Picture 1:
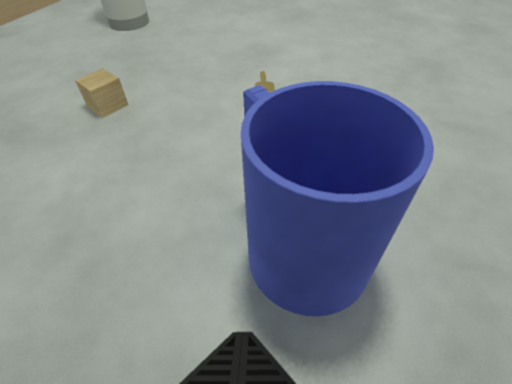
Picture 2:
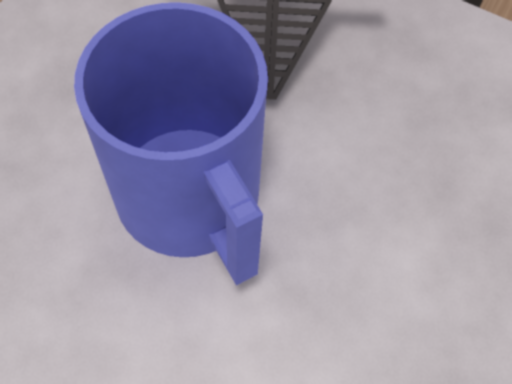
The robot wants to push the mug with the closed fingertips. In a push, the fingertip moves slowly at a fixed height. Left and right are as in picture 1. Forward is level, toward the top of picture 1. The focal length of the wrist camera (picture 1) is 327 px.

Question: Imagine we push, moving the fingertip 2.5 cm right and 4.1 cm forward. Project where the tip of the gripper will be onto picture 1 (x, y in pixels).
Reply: (285, 271)

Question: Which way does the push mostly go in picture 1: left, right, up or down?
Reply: up

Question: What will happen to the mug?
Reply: It slides along with almost no turn.

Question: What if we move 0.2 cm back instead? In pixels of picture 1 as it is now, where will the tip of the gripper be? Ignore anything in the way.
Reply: (242, 346)

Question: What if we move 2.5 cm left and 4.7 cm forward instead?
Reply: (203, 262)
